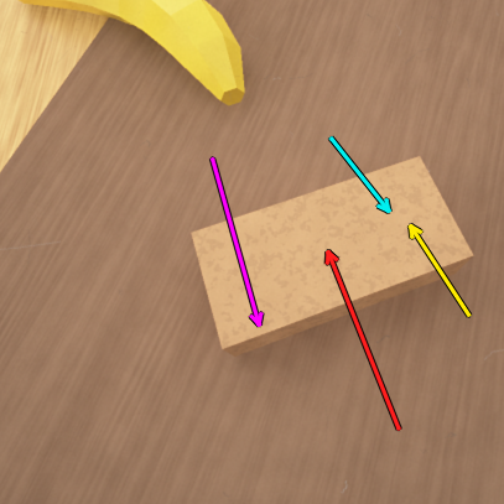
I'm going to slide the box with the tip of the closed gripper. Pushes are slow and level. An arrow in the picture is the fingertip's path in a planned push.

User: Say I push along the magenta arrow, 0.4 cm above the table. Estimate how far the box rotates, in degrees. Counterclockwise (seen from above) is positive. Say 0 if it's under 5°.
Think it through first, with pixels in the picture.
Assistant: The push goes from [212, 158] to [258, 324].
In the picture, it goes mostly down.
The center of mass is at [329, 253]. Projected to the push's height, it's at [329, 259].
The push's line passes left of the center of mass.
Pushing down, left of the center of mass, turns it counterclockwise.
Answer: 43
